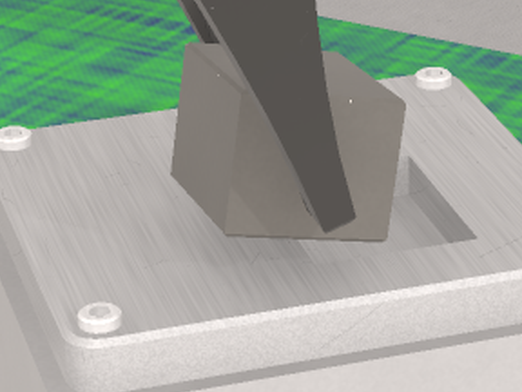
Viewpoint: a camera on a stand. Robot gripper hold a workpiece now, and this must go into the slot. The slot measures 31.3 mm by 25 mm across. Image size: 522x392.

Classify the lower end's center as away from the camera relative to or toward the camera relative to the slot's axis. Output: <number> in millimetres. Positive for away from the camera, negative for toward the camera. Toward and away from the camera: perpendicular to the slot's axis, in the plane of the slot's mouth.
-13

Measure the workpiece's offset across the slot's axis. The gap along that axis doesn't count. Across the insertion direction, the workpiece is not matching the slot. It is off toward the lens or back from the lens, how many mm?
Toward the lens, 13 mm.

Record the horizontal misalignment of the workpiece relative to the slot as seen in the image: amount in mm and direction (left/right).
13 mm left

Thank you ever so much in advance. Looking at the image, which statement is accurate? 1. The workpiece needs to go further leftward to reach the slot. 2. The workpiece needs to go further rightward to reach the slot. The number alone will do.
2

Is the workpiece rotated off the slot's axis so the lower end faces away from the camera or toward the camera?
toward

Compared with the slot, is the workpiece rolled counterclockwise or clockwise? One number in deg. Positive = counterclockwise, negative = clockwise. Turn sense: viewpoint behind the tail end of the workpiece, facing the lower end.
0

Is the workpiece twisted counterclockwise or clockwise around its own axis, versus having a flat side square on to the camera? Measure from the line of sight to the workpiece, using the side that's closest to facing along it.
counterclockwise

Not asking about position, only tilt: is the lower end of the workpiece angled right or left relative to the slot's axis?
left

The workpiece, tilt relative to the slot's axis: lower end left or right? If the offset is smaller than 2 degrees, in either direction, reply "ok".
left

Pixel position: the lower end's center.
(275,209)

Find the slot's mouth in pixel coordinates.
(363,207)

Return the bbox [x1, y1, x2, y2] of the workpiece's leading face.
[174, 178, 381, 242]

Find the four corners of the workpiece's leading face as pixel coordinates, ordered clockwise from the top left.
(174,178), (319,185), (381,242), (226,236)

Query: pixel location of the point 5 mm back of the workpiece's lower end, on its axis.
(279,176)

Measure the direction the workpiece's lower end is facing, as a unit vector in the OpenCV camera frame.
[-0.13, 0.94, 0.31]

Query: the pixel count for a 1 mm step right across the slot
6.6

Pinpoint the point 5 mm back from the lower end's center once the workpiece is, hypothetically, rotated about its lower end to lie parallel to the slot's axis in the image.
(274,178)

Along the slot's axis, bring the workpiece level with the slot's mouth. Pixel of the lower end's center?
(276,248)
